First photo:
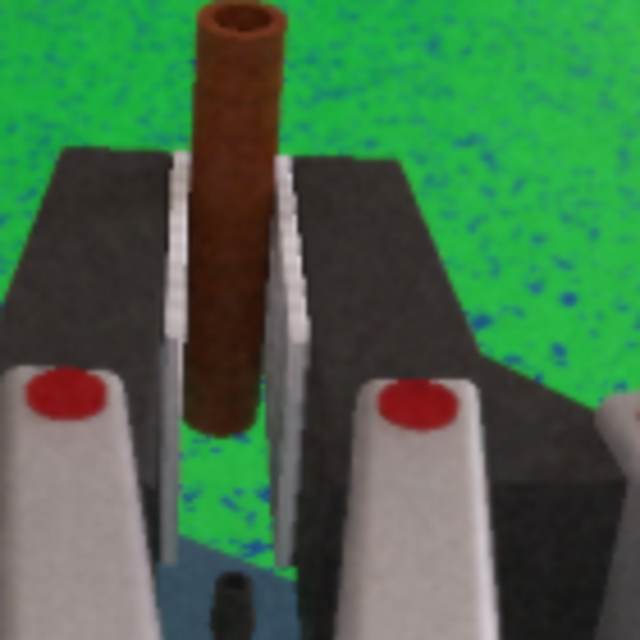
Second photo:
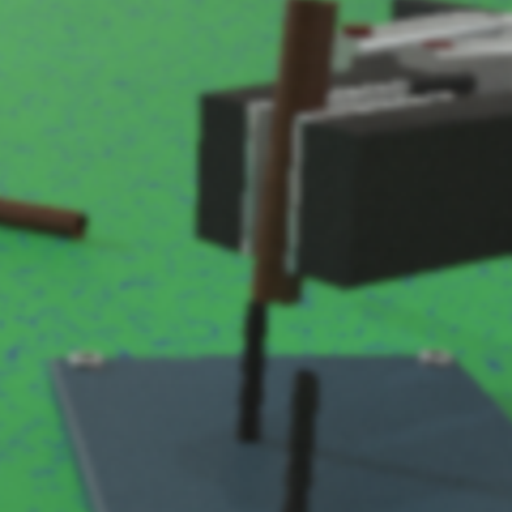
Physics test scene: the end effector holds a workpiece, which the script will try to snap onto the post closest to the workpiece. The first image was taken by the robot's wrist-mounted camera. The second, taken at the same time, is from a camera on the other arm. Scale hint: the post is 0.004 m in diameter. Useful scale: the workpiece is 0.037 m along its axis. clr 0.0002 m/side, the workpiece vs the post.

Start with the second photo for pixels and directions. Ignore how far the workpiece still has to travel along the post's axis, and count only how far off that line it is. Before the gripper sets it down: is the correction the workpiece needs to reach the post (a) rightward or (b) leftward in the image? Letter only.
a
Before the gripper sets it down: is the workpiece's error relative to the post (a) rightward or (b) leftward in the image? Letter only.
b
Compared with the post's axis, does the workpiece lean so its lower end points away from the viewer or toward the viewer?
toward
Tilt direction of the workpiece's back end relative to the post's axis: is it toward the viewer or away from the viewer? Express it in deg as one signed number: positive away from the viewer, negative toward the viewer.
4
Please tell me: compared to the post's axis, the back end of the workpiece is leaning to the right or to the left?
right
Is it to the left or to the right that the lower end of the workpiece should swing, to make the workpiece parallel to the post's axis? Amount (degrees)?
right, 3°
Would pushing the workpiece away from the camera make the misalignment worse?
No
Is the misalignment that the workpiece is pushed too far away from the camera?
No
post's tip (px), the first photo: [234, 582]
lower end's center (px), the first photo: [219, 415]
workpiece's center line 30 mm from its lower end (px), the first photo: [236, 104]
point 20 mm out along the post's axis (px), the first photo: [245, 389]
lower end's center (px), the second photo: [275, 299]
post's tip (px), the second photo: [306, 373]
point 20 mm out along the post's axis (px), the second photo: [317, 222]
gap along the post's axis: 11.7 mm
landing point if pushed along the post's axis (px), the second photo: [269, 389]
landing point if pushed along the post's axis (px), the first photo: [214, 521]
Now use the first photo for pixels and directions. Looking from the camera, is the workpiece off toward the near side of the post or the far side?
Far side
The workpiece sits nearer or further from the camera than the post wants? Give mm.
Further, 8.1 mm.
